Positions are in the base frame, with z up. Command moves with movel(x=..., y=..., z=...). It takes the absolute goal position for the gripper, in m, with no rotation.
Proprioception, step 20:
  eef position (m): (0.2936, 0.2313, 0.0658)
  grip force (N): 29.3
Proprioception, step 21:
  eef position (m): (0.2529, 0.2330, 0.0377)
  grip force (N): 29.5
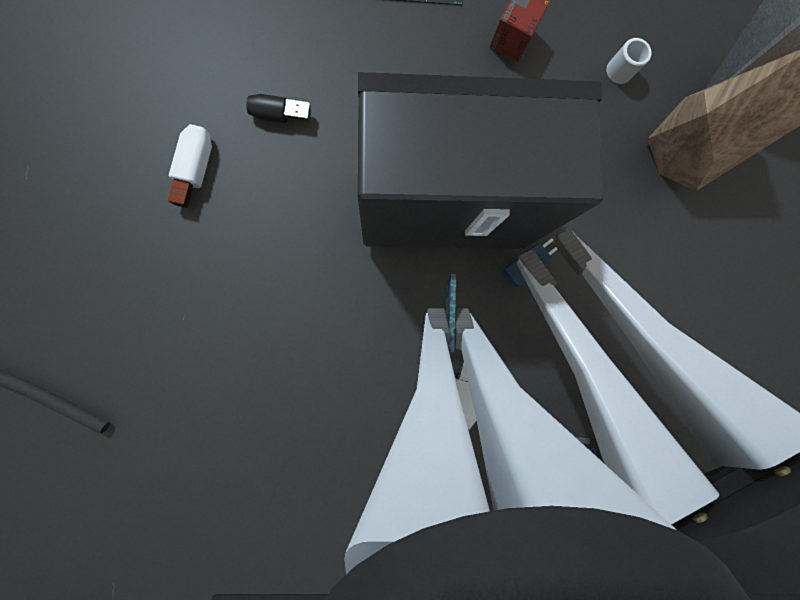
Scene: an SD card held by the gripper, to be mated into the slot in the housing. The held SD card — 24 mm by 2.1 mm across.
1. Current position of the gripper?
(0.2529, 0.2330, 0.0377)
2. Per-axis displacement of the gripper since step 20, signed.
(-0.0407, 0.0017, -0.0281)
